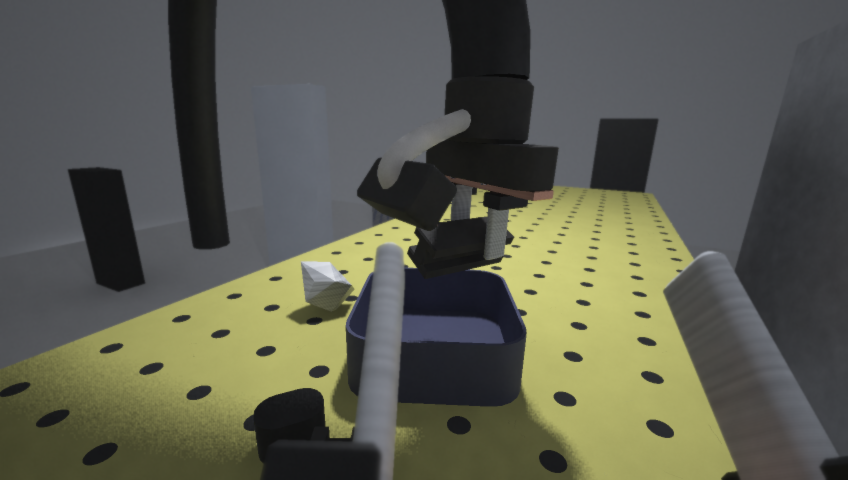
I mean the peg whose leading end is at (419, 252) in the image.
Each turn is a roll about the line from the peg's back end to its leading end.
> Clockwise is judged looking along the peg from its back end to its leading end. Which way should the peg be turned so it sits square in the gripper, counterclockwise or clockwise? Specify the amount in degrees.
25 degrees clockwise
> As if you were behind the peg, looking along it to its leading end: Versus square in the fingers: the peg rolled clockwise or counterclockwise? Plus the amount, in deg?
25 degrees counterclockwise
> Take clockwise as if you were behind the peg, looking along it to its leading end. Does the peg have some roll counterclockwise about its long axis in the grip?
Yes
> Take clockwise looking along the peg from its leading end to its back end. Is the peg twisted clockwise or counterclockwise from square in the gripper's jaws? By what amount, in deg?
25 degrees clockwise
